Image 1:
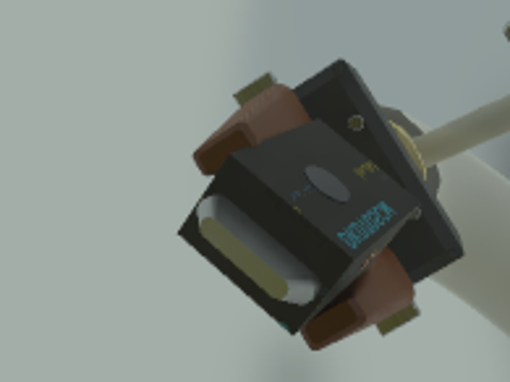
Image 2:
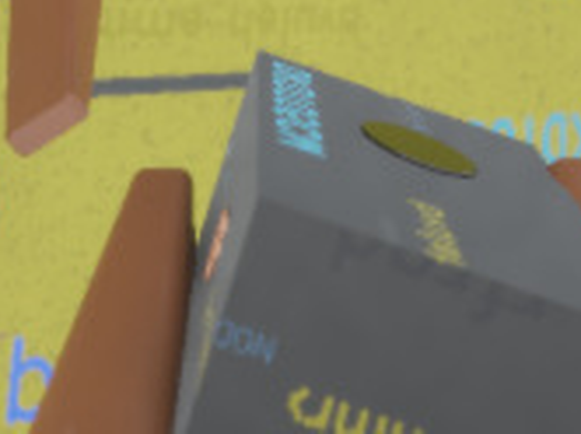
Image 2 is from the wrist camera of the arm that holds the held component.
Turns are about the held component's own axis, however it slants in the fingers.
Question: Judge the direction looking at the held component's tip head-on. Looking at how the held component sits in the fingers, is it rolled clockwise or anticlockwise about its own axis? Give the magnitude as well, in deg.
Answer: 20° anticlockwise
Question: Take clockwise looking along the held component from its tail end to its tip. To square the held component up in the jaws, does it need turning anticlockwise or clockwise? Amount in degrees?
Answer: 20° anticlockwise
